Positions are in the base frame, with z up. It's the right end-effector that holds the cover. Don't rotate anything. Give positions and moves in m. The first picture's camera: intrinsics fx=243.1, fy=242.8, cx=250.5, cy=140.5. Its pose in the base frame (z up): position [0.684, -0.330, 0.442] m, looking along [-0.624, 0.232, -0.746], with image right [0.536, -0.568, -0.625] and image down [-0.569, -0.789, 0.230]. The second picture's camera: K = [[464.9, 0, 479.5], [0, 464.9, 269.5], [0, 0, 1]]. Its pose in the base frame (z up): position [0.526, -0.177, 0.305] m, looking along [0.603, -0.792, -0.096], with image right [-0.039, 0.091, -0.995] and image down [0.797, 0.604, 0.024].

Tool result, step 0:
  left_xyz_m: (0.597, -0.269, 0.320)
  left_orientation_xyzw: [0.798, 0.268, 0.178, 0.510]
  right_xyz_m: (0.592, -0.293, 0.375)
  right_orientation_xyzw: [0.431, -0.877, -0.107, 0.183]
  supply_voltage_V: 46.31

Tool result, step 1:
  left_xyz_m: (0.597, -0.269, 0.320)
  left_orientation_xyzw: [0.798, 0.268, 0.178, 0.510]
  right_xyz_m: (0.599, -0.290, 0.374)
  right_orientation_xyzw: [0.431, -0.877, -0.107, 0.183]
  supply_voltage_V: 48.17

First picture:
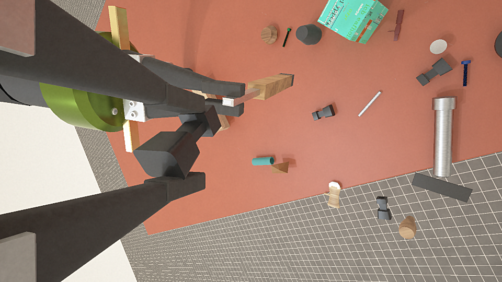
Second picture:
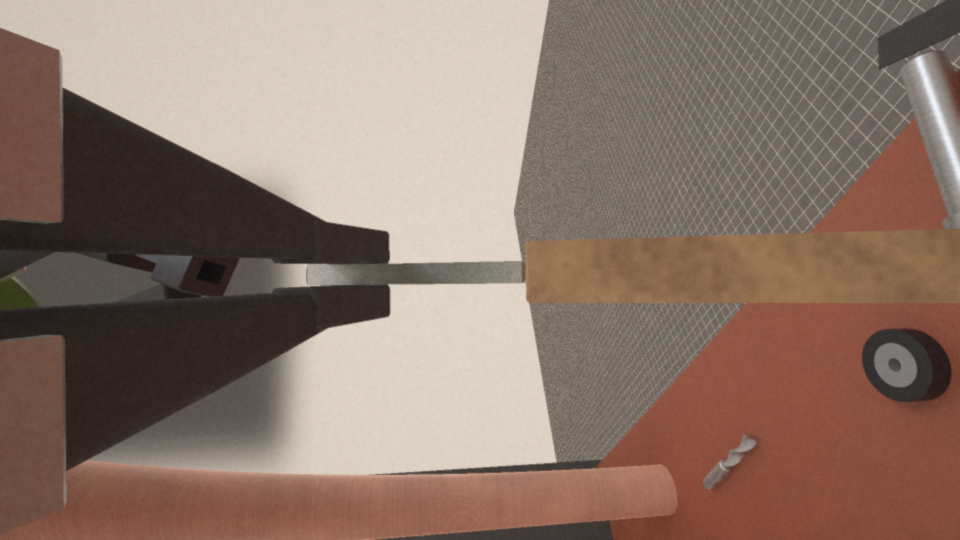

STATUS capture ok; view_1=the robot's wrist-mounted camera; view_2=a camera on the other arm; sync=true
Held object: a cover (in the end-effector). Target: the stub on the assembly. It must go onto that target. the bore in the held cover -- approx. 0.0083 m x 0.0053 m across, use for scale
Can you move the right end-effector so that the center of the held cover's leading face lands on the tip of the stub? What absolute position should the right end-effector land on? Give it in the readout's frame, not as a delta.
(0.592, -0.279, 0.345)

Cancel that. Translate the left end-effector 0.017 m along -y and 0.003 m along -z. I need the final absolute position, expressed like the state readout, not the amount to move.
(0.597, -0.286, 0.317)
